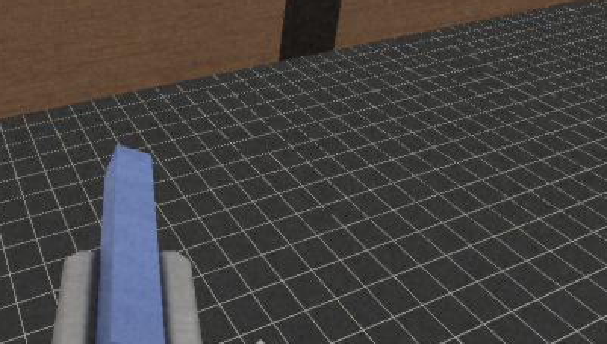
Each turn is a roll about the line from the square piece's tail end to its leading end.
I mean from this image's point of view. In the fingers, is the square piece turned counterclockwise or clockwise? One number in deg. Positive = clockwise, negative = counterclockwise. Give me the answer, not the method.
18.9
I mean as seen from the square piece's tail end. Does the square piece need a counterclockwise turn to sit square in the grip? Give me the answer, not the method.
Yes
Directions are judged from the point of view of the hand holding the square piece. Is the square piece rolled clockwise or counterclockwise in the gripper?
Clockwise
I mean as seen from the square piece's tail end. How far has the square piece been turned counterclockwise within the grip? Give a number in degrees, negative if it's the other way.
-18.9
